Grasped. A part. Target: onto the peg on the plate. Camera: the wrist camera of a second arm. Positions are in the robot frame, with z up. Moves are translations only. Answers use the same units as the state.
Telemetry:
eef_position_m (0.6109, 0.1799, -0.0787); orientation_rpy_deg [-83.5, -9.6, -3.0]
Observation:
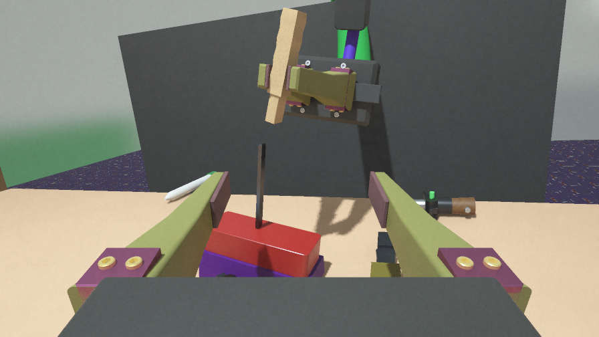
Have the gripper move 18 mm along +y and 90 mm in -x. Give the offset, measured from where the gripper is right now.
(-0.0900, 0.0180, 0.0000)
